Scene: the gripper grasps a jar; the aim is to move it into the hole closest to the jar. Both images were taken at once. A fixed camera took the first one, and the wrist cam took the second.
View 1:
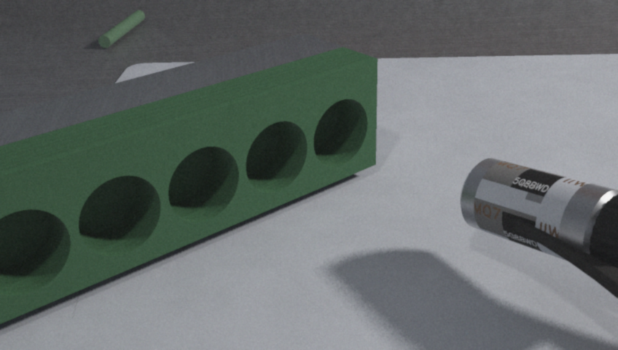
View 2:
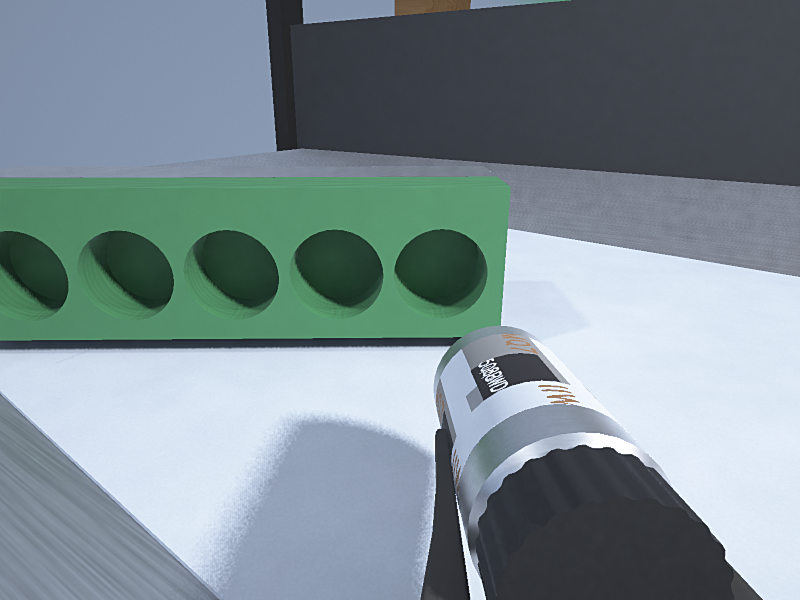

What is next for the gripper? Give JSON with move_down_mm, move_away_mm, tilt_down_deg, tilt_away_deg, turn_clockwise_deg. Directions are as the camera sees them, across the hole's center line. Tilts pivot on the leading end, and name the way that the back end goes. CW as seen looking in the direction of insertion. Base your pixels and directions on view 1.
{"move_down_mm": 2.7, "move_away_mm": -4.8, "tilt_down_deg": 7, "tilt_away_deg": 4, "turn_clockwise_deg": 0}
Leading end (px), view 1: [480, 192]
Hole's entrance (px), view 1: [341, 133]
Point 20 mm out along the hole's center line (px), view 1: [369, 146]
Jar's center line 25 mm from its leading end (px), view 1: [532, 207]
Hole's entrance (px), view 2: [440, 275]
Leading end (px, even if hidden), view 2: [495, 383]
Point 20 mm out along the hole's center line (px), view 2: [446, 293]
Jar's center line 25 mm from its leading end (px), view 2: [520, 431]
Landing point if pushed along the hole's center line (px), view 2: [455, 276]
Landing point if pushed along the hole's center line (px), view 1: [349, 131]
